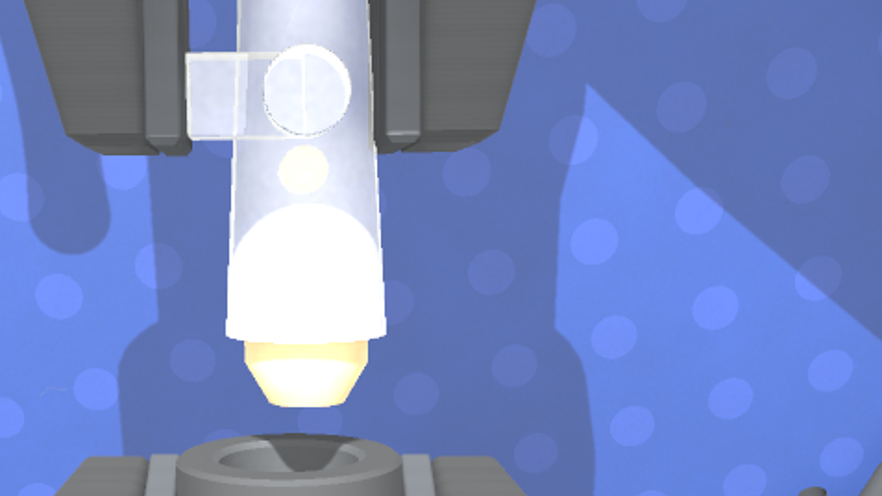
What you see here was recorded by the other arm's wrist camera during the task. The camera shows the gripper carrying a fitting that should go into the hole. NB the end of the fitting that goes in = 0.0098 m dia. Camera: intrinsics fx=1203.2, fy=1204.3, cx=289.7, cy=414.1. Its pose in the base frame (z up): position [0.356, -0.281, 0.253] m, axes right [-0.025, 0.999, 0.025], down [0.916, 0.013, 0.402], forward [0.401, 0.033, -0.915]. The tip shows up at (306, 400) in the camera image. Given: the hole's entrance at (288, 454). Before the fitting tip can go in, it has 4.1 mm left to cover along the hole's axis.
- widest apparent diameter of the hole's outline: 140 px
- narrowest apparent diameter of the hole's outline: 30 px
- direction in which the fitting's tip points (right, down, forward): [0.01, 0.98, 0.18]
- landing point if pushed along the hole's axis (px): (307, 450)
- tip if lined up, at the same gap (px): (288, 404)
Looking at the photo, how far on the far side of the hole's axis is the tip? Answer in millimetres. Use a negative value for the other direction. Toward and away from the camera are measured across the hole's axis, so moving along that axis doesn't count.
1.5
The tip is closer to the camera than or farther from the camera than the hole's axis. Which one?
farther
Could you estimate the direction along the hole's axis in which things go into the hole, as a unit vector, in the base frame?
[0.97, 0.03, 0.23]
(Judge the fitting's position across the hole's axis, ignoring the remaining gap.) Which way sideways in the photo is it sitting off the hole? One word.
right
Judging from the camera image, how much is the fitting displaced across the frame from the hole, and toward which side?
1.5 mm toward the right
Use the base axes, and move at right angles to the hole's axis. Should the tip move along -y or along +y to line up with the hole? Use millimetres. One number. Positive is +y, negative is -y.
-1.5
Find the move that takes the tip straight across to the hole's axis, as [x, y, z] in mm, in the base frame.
[-0.3, -1.5, 1.5]
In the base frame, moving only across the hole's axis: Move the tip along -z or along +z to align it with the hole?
+z
